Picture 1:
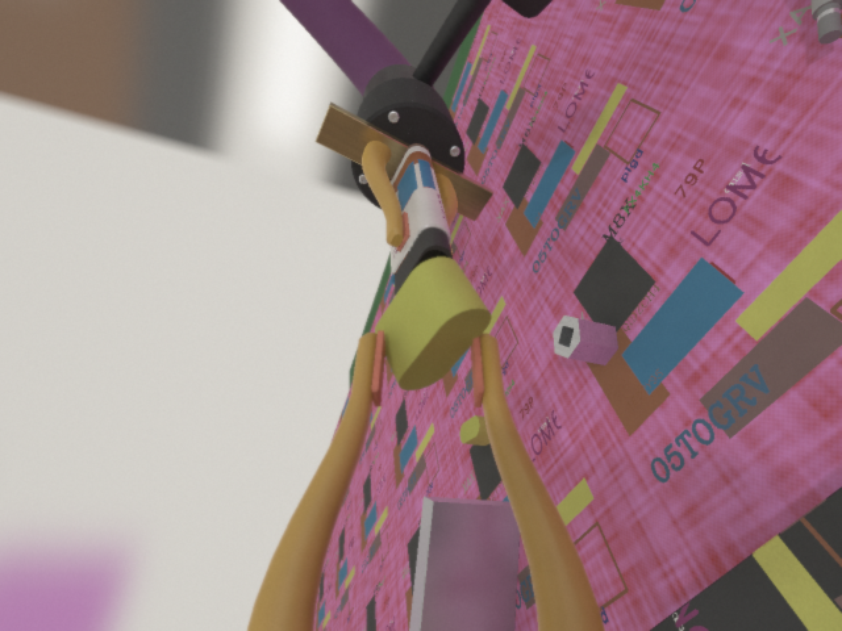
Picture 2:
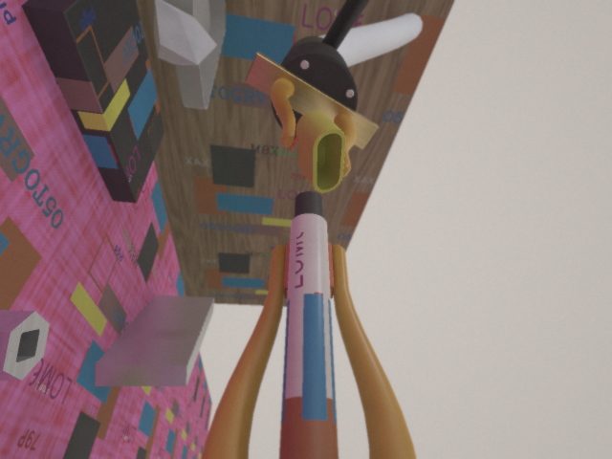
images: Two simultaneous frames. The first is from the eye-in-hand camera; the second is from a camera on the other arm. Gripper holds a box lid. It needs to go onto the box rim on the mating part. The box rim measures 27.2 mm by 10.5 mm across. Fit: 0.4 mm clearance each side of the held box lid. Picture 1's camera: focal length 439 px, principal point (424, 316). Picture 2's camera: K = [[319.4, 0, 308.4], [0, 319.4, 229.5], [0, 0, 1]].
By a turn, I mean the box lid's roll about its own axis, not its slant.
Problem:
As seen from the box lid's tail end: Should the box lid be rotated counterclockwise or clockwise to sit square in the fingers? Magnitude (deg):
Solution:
counterclockwise, 33°
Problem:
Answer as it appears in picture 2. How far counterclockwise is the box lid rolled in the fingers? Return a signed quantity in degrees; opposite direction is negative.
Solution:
33
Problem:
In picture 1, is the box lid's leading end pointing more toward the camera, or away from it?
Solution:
away
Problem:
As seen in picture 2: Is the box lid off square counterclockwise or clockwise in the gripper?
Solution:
counterclockwise
